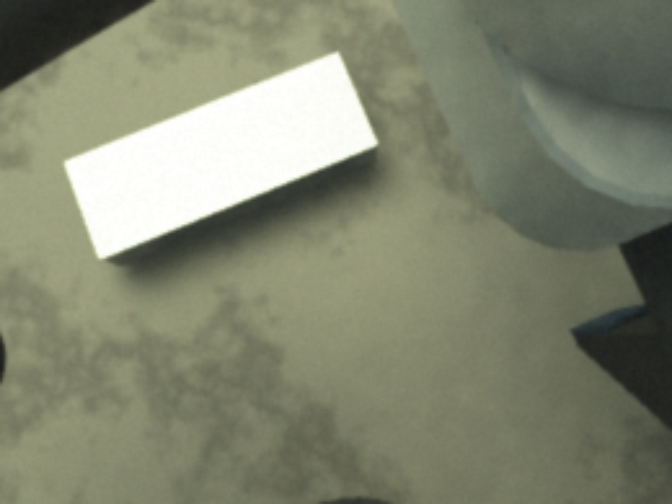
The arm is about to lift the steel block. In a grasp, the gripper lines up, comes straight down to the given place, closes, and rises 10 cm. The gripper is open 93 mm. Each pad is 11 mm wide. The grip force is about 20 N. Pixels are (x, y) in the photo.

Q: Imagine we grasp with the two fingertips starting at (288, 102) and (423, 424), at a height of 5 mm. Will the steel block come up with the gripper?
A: No
